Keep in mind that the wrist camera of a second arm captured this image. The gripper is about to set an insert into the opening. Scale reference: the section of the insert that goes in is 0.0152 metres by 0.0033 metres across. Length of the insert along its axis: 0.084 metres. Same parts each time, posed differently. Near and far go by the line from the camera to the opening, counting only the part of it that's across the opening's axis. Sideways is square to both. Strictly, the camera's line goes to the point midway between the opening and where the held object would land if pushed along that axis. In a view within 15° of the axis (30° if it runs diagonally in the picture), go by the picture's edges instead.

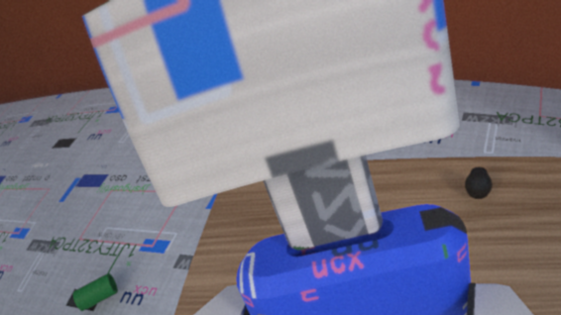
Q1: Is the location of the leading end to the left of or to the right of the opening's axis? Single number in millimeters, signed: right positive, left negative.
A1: -0.4
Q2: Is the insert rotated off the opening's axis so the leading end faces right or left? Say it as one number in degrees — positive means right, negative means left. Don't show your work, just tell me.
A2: 3.4
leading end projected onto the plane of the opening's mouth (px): [336, 237]

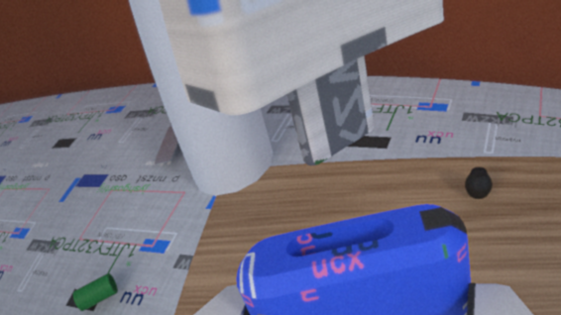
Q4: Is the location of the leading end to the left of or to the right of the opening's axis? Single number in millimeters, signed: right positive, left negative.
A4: 3.6
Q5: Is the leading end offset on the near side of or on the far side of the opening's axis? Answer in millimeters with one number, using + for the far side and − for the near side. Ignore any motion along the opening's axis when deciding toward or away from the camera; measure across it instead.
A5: 13.5
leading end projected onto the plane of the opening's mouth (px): [350, 188]

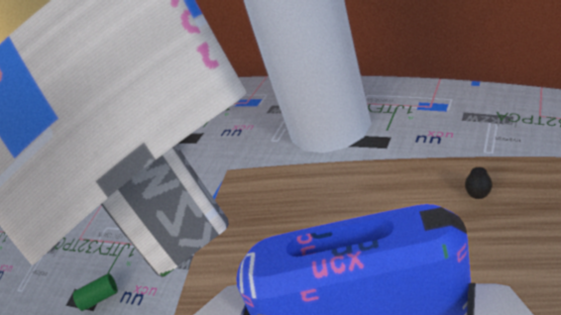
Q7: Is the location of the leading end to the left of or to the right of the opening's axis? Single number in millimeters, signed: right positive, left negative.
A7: -22.6
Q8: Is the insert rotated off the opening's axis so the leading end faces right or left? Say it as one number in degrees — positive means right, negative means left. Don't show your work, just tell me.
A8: 14.5
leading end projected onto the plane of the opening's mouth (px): [198, 259]

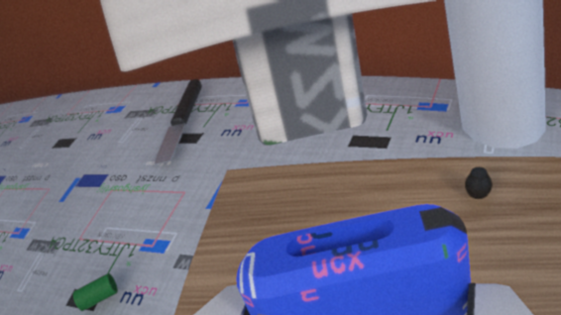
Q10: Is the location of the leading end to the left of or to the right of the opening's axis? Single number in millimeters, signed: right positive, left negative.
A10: 0.0
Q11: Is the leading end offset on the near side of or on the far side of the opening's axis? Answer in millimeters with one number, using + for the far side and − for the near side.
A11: 0.0
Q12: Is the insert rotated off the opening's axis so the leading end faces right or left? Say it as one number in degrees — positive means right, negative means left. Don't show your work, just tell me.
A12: 0.0
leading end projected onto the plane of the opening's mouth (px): [339, 237]

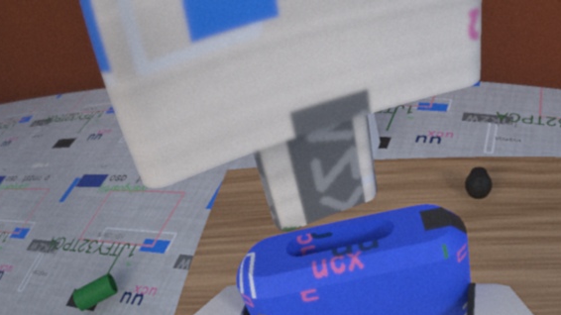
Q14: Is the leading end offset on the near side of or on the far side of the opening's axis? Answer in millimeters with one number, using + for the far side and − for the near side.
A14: -4.7
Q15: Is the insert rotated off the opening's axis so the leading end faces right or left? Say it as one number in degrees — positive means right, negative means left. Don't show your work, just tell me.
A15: -1.6
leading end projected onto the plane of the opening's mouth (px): [340, 256]

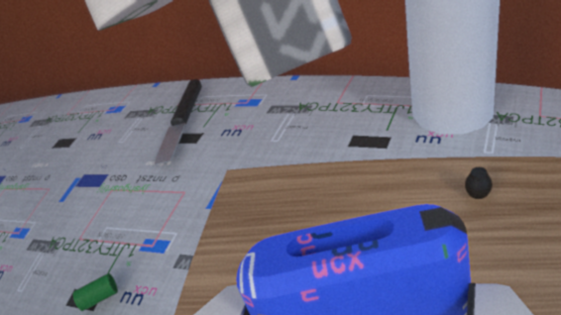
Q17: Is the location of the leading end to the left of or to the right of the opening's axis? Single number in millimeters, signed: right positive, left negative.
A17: 0.0
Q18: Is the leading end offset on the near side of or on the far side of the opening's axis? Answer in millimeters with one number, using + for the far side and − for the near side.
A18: 0.0
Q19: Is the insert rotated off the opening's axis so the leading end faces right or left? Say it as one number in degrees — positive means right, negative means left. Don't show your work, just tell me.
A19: 11.5
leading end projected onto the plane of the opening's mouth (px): [339, 237]

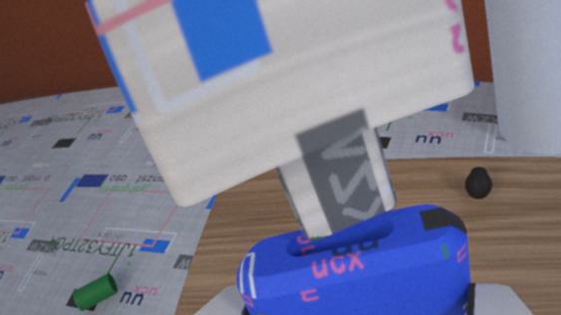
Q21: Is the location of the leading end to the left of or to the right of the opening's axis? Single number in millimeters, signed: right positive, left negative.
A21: 2.5
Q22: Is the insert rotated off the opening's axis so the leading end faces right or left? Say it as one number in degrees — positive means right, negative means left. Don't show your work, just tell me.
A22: 5.7
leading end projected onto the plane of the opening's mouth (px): [355, 234]

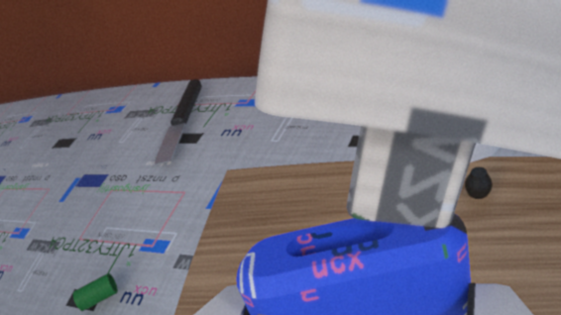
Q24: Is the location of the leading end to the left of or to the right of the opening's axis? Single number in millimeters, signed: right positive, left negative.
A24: 9.3
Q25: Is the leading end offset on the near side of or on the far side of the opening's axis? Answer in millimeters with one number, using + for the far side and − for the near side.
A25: -5.7
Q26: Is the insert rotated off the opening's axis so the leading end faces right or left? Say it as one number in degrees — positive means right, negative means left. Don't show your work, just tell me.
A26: -19.3
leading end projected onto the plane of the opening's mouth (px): [403, 245]
